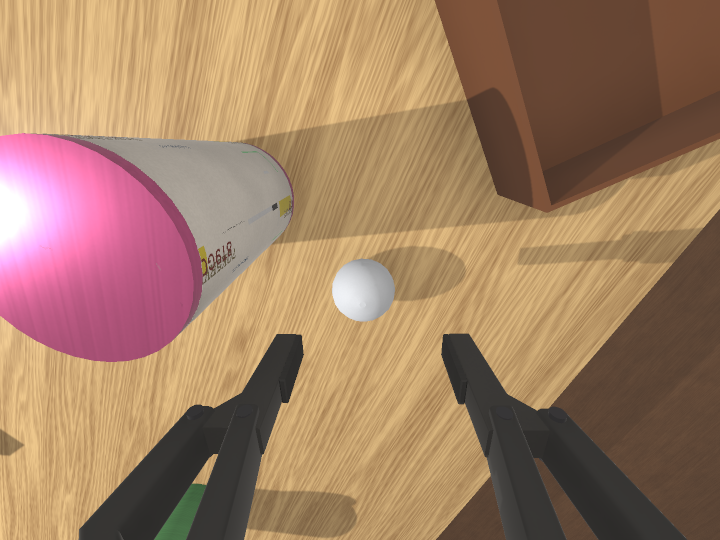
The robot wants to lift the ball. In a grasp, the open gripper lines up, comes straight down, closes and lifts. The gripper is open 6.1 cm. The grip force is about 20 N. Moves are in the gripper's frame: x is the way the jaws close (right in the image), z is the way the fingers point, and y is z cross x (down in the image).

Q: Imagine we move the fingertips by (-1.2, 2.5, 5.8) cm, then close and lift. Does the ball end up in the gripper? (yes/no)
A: no
